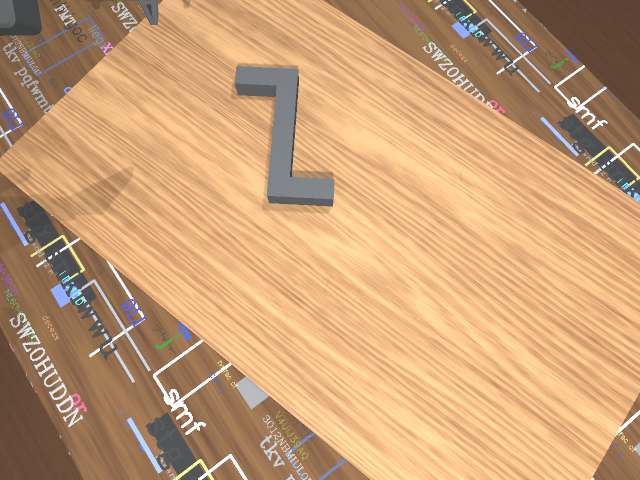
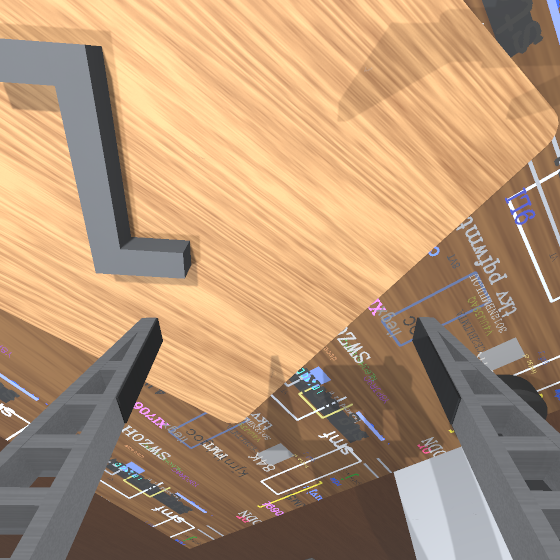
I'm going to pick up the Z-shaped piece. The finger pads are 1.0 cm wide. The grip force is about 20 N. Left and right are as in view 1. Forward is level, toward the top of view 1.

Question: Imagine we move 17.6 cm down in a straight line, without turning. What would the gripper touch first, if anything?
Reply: The table
